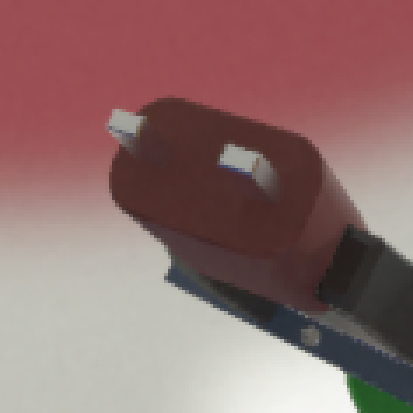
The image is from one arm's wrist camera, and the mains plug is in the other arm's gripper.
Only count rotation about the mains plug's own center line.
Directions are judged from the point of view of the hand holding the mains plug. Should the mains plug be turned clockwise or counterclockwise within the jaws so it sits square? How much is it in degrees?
Counterclockwise, 5°
